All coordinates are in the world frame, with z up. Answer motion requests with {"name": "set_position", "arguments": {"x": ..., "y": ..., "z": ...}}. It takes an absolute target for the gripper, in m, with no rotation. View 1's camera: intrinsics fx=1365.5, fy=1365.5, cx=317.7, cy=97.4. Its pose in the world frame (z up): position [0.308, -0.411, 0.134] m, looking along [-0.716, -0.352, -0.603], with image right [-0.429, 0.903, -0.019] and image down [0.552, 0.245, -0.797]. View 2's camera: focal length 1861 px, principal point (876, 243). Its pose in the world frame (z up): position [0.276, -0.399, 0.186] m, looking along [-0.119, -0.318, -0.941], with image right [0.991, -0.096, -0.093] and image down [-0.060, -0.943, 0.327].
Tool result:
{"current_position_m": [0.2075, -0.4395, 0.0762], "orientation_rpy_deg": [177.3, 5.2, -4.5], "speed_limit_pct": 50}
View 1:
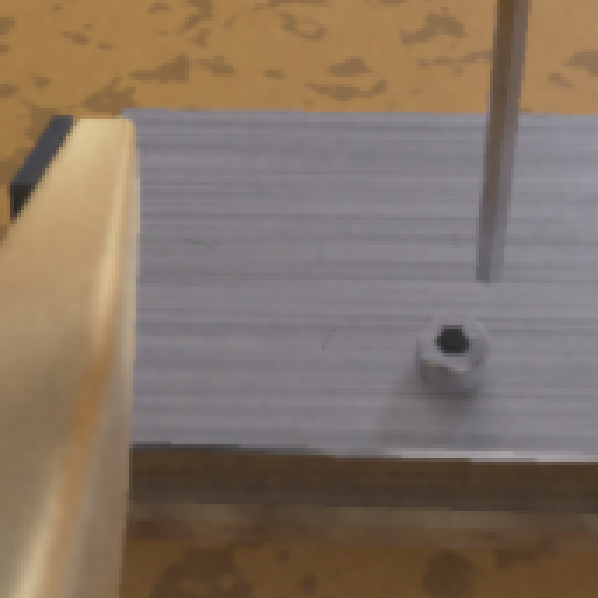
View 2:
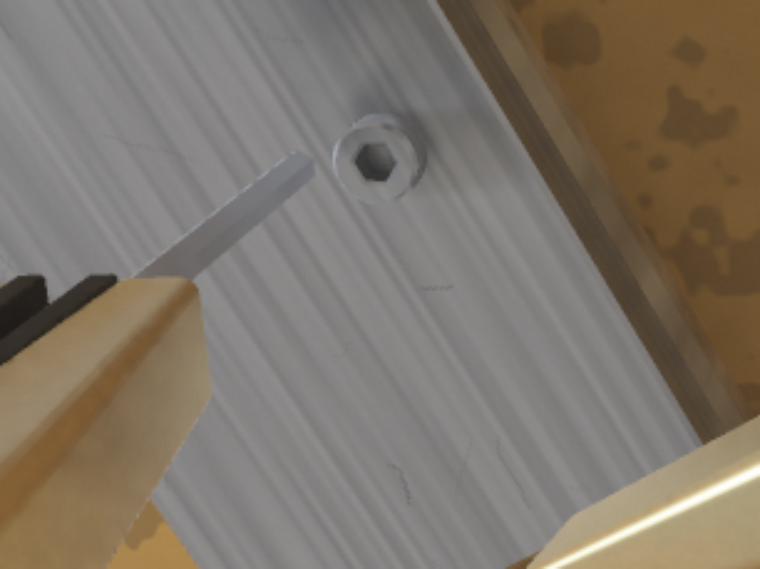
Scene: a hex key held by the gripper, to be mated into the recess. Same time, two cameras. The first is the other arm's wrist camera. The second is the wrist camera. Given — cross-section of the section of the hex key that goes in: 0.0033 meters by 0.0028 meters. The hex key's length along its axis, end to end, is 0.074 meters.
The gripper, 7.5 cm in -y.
{"name": "set_position", "arguments": {"x": 0.2075, "y": -0.5145, "z": 0.0762}}

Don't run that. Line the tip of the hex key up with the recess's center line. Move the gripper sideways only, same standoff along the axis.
{"name": "set_position", "arguments": {"x": 0.2123, "y": -0.4414, "z": 0.0758}}
